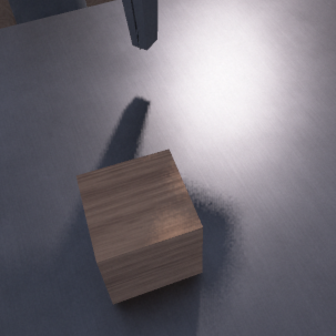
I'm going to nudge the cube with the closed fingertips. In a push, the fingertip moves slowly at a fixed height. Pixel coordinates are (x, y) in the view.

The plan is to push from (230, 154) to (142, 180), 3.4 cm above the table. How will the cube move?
It slides, and turns counterclockwise by about 30° (seen from above).

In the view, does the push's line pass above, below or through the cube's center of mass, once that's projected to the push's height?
Above it

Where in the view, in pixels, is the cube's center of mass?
(141, 225)
